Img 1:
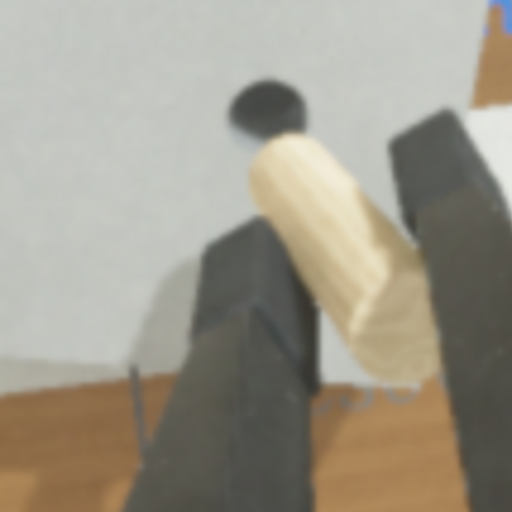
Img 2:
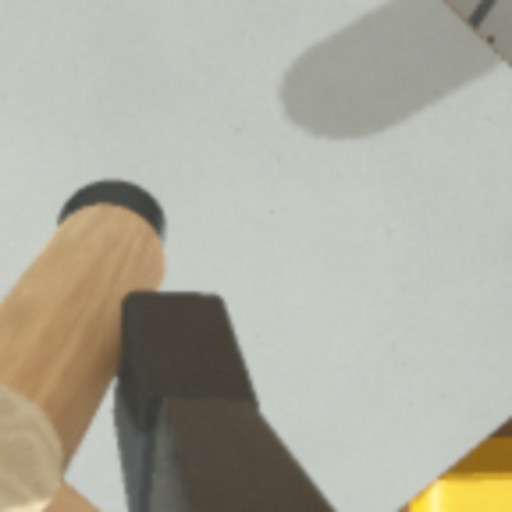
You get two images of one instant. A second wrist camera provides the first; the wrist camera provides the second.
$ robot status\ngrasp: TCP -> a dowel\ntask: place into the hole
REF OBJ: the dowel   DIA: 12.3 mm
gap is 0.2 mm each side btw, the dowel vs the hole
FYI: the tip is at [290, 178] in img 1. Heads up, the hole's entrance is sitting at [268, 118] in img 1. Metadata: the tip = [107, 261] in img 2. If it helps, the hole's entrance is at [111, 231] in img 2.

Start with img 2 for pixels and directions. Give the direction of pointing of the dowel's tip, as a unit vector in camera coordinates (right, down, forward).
[0.28, -0.28, 0.92]
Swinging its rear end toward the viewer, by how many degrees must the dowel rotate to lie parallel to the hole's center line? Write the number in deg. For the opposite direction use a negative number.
-3
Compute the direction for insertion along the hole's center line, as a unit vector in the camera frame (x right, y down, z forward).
[0.10, -0.34, 0.94]
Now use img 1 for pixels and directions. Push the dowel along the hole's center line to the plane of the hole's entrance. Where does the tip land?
[282, 133]
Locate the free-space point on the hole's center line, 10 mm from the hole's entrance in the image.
[271, 142]
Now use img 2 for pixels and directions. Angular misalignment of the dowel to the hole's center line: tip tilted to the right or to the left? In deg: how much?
right, 11°
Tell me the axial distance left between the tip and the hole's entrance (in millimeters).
18 mm
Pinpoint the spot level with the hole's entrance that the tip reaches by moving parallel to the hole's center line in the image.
[107, 204]
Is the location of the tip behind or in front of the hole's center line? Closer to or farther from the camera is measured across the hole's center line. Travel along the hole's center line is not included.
in front
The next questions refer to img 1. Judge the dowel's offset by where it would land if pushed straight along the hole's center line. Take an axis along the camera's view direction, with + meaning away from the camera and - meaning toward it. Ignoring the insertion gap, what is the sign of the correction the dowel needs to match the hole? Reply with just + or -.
-
